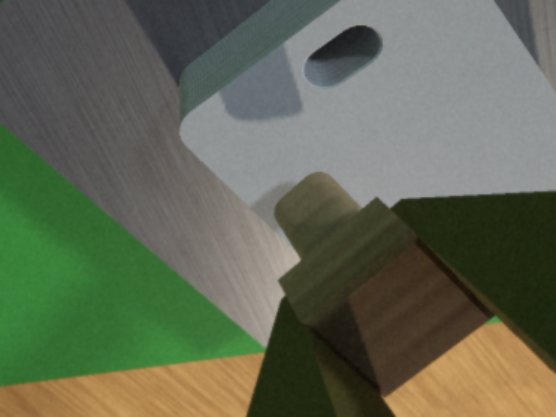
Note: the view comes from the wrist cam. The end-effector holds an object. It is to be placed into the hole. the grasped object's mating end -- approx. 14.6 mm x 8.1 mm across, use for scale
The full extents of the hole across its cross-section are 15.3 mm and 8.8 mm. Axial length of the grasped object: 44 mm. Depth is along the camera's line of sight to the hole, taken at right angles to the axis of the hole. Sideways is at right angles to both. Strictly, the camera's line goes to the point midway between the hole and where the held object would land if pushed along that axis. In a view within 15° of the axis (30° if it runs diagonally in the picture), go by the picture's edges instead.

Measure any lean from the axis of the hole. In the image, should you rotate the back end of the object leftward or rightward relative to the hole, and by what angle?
Leftward, 12°

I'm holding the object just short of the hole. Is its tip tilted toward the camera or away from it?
Away from the camera.

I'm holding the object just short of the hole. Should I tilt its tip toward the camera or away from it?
Toward the camera.

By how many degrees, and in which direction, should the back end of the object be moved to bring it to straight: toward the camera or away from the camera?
11°, away from the camera

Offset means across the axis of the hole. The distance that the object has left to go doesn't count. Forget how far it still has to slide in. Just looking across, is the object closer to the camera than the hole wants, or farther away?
farther away

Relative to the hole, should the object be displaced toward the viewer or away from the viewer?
Toward the viewer

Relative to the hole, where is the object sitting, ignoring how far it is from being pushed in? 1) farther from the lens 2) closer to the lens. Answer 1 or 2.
1

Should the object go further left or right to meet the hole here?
right

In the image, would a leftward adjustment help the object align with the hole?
No

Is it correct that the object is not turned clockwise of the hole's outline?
Yes

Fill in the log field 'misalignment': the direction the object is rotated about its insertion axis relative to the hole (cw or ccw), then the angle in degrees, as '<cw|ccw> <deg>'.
ccw 2

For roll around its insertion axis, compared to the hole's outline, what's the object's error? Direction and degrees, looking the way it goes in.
Counterclockwise 2°
